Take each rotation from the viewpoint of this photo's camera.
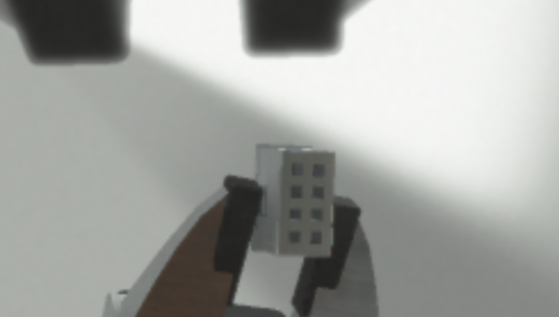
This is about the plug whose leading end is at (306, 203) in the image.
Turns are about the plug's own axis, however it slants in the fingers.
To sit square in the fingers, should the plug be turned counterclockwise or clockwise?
Clockwise
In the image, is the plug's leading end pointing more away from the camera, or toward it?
Toward
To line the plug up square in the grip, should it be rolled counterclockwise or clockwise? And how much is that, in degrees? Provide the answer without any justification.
Clockwise, 8.7 deg
